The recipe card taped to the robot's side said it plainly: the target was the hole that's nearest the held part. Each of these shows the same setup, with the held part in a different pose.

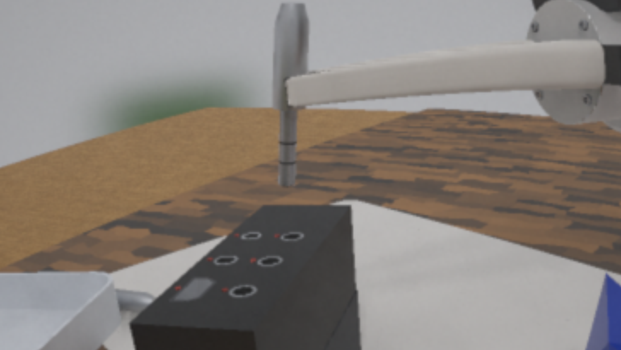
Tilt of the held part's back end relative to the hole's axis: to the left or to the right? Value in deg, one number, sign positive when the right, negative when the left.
6
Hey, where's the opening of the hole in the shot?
(292, 236)
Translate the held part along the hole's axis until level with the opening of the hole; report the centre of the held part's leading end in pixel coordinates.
(291, 235)

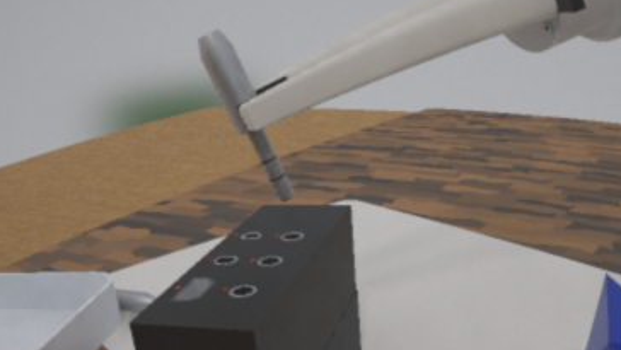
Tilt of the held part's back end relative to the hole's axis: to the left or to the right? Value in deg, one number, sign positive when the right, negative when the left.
-20
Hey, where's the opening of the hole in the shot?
(292, 236)
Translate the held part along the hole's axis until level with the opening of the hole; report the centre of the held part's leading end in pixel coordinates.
(291, 237)

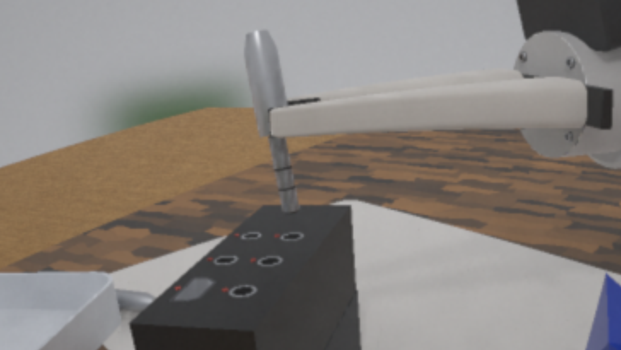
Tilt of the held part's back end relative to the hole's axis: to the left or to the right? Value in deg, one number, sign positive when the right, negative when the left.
-6
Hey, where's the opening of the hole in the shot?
(292, 236)
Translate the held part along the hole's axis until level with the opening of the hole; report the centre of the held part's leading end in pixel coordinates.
(294, 240)

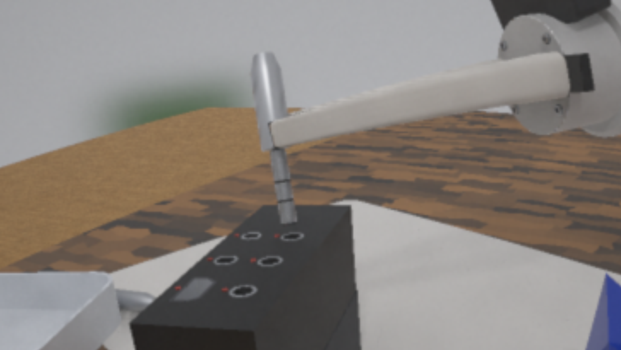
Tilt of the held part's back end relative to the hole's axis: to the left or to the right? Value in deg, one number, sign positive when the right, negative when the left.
-4
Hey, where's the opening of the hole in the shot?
(292, 236)
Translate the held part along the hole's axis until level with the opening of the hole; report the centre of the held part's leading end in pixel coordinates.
(290, 233)

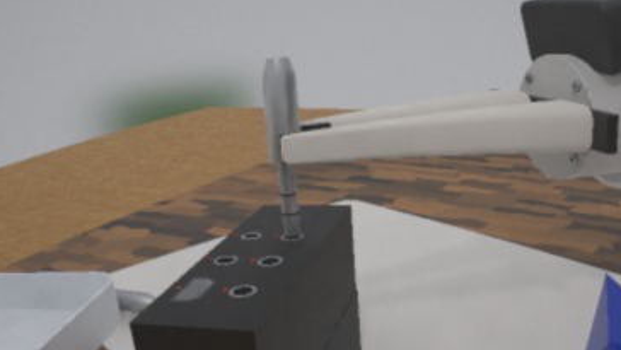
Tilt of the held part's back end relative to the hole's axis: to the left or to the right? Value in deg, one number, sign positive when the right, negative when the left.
0
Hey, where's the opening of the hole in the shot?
(292, 236)
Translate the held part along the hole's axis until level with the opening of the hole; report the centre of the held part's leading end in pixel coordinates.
(292, 236)
